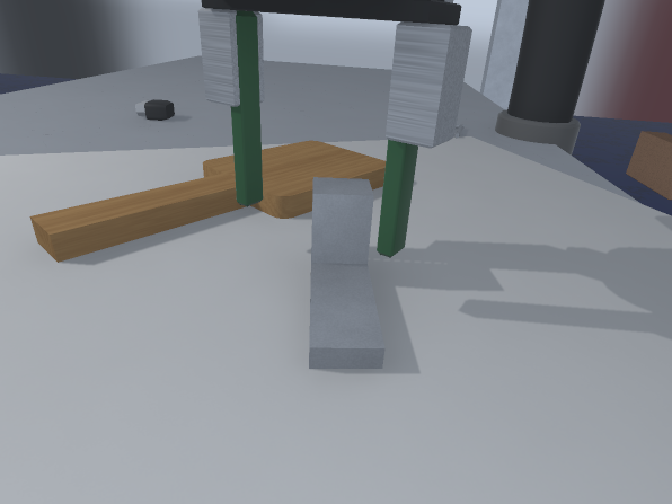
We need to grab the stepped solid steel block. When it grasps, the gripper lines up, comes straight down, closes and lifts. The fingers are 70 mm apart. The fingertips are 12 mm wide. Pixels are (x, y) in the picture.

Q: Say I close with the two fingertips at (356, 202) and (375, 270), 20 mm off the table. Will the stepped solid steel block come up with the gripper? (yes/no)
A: yes
